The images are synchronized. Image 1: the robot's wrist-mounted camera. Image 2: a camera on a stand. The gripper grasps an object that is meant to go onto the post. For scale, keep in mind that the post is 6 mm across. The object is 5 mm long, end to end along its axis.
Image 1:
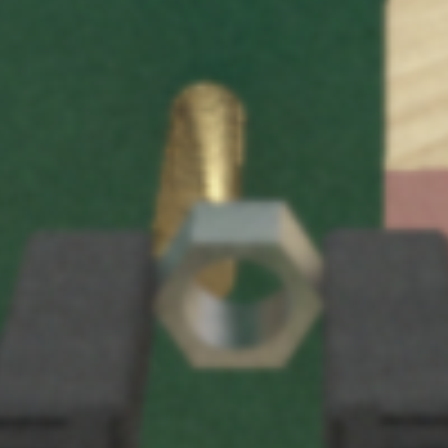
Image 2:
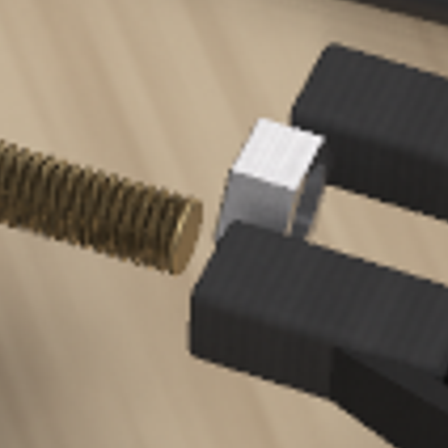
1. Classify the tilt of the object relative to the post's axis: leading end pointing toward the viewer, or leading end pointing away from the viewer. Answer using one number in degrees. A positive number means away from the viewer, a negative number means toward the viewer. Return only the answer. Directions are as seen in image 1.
-1

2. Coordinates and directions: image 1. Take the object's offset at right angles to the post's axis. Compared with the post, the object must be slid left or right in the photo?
Left

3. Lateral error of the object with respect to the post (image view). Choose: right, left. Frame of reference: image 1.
Right

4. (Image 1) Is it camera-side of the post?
Yes.

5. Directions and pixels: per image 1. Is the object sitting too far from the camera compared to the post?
No

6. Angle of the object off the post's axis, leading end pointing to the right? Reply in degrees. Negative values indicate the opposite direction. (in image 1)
0

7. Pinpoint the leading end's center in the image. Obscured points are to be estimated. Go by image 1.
(240, 260)

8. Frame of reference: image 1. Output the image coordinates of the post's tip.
(191, 275)

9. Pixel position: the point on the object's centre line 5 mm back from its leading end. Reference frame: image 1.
(237, 304)

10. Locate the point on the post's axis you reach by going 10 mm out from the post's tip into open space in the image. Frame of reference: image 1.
(183, 363)

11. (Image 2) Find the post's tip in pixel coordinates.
(189, 238)

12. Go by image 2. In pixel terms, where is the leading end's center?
(239, 189)

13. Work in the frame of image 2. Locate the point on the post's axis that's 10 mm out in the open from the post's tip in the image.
(321, 277)

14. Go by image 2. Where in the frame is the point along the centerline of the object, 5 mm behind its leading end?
(304, 209)

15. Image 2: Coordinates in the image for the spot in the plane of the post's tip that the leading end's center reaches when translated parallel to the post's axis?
(207, 180)

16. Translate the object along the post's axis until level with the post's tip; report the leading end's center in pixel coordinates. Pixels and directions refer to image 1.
(241, 241)

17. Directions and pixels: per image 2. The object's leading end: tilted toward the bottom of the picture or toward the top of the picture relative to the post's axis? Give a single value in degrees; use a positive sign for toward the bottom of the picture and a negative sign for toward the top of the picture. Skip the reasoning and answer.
-1

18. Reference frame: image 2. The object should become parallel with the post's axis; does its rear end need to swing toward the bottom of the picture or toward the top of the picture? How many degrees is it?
up, 1 degree
